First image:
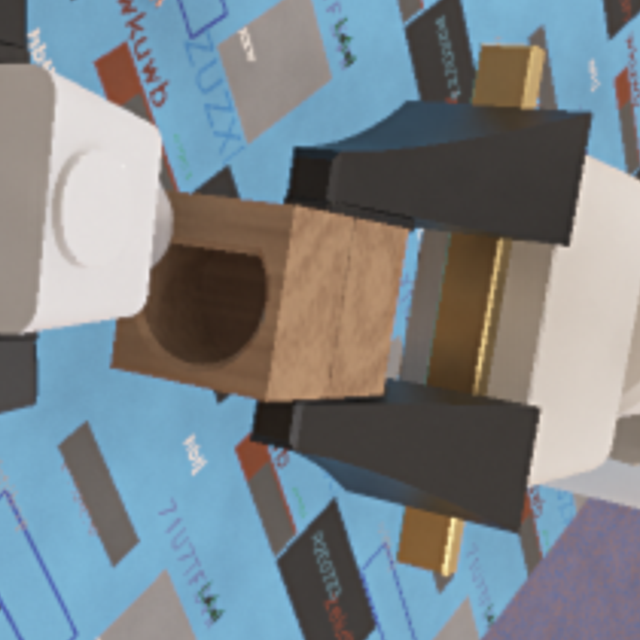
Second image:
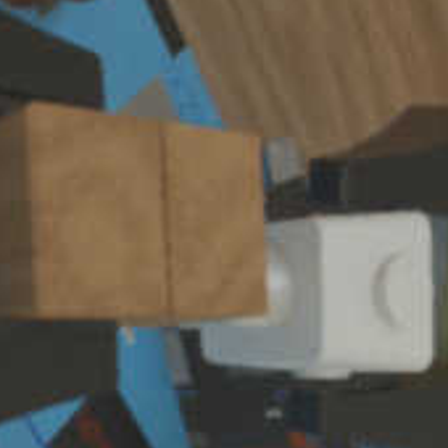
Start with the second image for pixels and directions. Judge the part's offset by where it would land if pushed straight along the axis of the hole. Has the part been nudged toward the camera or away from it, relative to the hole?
Away from it
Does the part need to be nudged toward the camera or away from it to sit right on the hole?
Toward it
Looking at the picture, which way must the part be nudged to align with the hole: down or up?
Up
